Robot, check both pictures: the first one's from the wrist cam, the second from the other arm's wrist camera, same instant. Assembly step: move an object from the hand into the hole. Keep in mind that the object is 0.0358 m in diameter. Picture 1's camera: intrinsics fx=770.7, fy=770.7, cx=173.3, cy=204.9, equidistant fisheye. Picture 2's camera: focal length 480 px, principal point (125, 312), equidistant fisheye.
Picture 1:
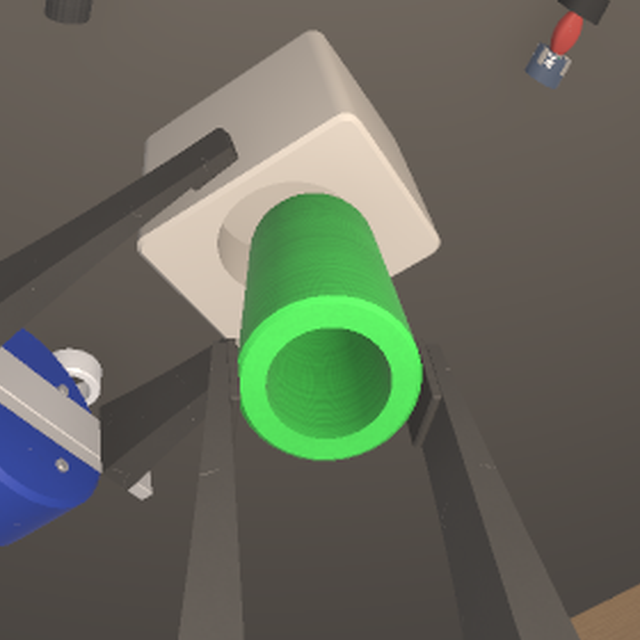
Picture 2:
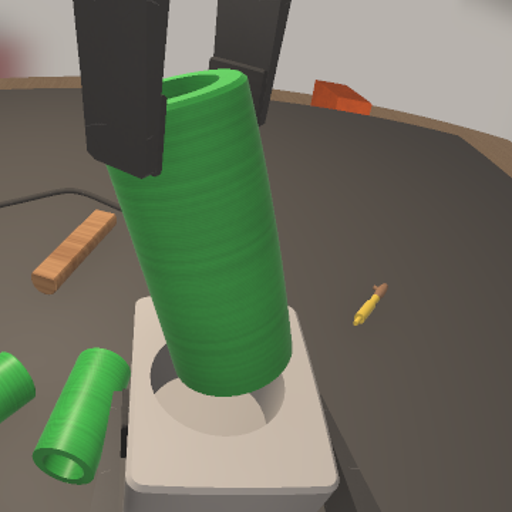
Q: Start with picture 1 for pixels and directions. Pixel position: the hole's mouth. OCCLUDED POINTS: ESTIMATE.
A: (288, 241)

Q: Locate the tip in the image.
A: (313, 254)

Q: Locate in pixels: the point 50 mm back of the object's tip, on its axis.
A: (322, 327)

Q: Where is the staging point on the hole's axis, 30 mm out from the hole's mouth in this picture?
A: (301, 312)

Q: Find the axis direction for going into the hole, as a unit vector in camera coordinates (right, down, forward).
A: [0.01, -0.56, 0.83]

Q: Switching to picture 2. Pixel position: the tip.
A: (232, 351)

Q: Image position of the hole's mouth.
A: (218, 378)

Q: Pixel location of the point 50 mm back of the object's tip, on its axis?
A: (196, 197)

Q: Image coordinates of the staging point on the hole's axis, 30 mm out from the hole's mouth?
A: (238, 302)

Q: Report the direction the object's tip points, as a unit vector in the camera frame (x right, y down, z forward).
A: [0.30, 0.78, 0.55]

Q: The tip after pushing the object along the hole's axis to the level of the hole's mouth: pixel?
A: (228, 365)

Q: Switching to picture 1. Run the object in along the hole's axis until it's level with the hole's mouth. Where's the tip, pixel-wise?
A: (310, 240)

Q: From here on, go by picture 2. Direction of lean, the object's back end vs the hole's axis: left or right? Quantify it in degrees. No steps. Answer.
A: left, 20 degrees

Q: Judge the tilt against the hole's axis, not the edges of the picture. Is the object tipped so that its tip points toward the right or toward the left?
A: Its tip points toward the right.

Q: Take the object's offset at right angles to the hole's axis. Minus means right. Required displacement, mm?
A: 1.9 mm

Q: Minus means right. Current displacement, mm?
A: -1.9 mm

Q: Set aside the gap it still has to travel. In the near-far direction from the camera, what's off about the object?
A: It's too far from the camera.

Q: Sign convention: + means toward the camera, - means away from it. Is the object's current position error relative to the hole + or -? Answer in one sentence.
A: The error is -.
